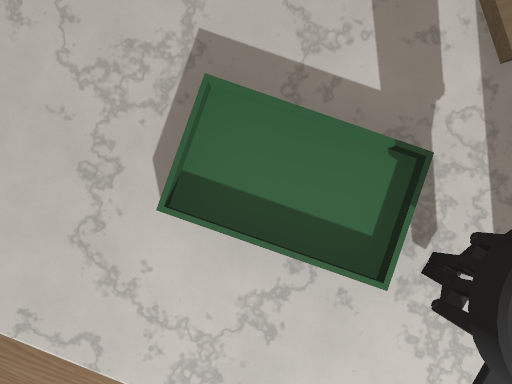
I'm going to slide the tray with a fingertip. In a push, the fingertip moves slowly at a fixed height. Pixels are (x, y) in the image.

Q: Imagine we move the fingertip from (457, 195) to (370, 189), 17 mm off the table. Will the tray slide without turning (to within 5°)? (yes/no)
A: yes
